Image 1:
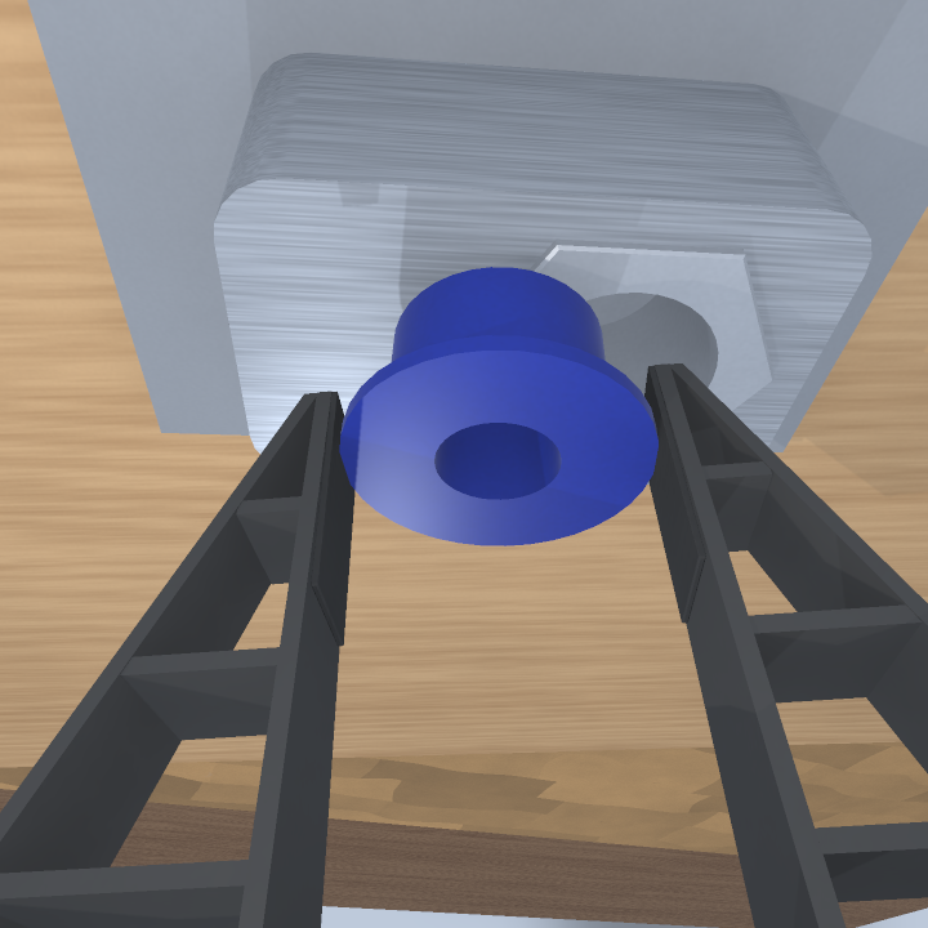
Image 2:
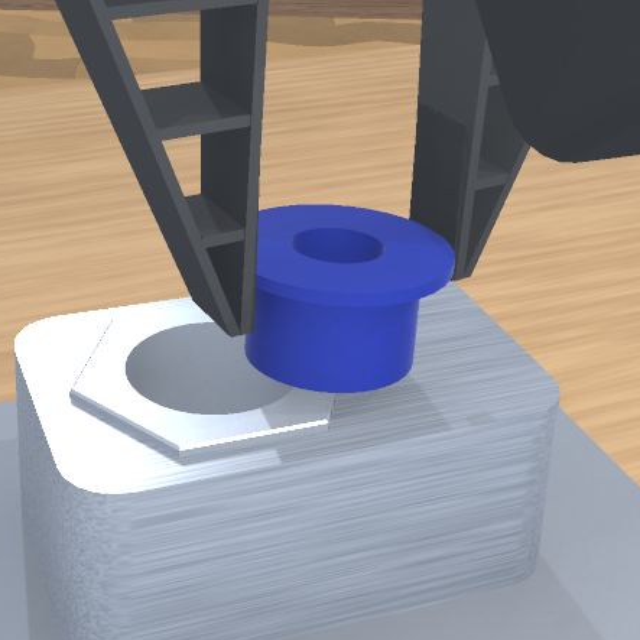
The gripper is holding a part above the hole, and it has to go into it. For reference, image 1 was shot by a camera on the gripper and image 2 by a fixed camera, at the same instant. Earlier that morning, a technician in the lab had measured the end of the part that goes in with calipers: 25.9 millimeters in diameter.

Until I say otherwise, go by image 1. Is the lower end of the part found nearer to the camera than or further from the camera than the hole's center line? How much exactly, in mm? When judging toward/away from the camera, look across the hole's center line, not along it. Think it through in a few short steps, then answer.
Image 1: leading end at (497, 350), hole at (615, 374)
Image 2: leading end at (328, 352), hole at (213, 365)
Let g be the gap along the axis, d the offset away from image 1's camera, and s the offset to the right in image 1
s ≈ -14.3 mm
In image 1 it looks -6.3 mm out along the axis: 0.7 g + 0.71 d + 0.07 s = -6.3
In image 2 it looks 17.5 mm across the axis (right is positive): -0.57 d - 0.82 s = 17.5
Solving: g = 2.7 mm, d = -10.1 mm
So: Nearer, 10.1 mm

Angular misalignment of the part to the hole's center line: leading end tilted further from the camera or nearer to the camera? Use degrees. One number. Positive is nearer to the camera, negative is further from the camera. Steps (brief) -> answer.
Leading end at (497, 350)
10 mm back along its center line: (497, 411)
If it were straight, that would be at (502, 408)
The difference has a component of 2.4 px further from the camera
At about 6.02 px/mm, that's 2.4 / 6.02 = 0.4 mm
Its back end leans asin(0.4 / 10) = 2° that way, so its leading end points nearer to the camera
So: +2

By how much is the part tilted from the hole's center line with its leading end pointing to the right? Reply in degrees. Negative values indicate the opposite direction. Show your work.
Leading end at (497, 350)
10 mm back along its center line: (497, 411)
If it were straight, that would be at (502, 408)
The difference has a component of 5.6 px to the left
At about 8.58 px/mm, that's 5.6 / 8.58 = 0.7 mm
Its back end leans asin(0.7 / 10) = 4° that way, so its leading end points to the right
So: +4

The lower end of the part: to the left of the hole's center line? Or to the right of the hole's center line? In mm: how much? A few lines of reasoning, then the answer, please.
Leading end at (497, 350), hole at (615, 374)
Gap along the axis ≈ 2.6 mm
Pushed straight in, it lands at (496, 336)
Its miss has a component of 111.2 px to the left
Scale that way ≈ 7.77 px/mm
Offset = 111.2 / 7.77 = 14.3 mm
So: Left, 14.3 mm
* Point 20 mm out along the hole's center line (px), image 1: (641, 492)
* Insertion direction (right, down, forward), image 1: [-0.03, -0.76, 0.65]
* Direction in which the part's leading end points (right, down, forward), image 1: [0.03, -0.80, 0.61]
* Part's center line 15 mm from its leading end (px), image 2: (336, 261)
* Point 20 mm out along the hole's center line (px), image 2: (215, 248)
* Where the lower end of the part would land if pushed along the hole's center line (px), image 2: (327, 367)
